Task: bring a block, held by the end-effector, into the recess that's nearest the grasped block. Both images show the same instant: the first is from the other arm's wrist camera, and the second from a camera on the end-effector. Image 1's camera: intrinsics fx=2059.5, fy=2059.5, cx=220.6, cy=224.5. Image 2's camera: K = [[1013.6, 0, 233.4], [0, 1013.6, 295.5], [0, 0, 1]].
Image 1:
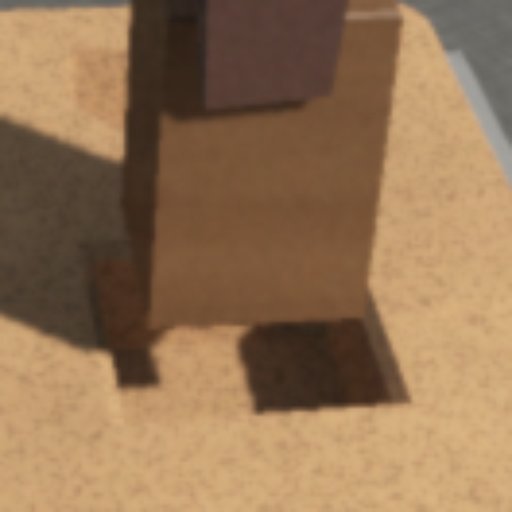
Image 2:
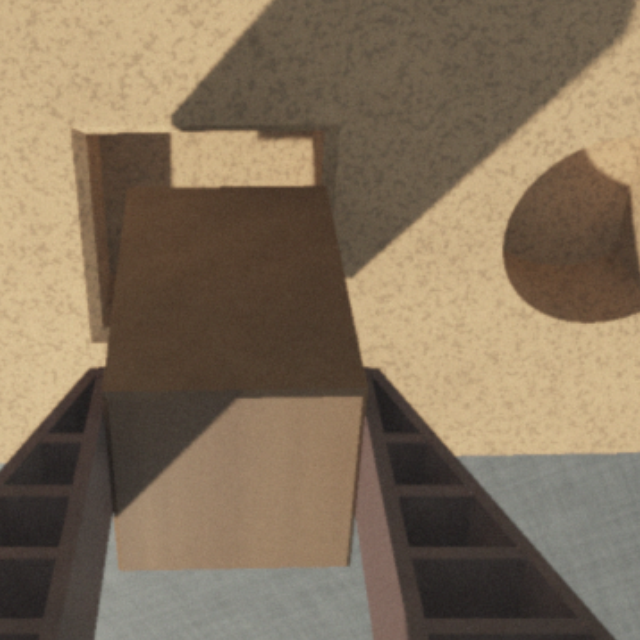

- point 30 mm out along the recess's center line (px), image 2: [207, 351]
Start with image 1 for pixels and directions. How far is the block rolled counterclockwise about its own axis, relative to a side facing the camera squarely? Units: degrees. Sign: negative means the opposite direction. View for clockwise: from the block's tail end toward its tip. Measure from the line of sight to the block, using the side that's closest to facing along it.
12.9
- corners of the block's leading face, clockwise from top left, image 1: [125, 209], [315, 201], [357, 318], [153, 329]
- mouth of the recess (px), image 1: [237, 320]
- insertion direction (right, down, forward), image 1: [-0.05, 0.82, 0.58]
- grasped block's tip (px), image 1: [238, 262]
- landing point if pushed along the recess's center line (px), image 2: [226, 241]
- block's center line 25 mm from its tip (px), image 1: [251, 113]
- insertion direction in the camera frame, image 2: [-0.03, -0.56, 0.83]
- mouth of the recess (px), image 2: [207, 241]
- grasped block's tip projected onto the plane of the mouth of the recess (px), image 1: [235, 306]
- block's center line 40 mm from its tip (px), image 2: [233, 441]
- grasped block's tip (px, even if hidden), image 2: [227, 267]
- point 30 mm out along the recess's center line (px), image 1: [251, 143]
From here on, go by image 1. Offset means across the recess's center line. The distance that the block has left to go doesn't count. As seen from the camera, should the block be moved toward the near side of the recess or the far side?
near
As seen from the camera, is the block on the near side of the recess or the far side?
far
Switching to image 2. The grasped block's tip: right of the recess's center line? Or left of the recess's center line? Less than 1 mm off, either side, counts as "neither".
right
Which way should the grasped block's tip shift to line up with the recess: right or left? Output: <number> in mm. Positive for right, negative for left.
-3.2
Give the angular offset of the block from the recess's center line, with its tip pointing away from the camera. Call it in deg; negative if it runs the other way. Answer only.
-0.6
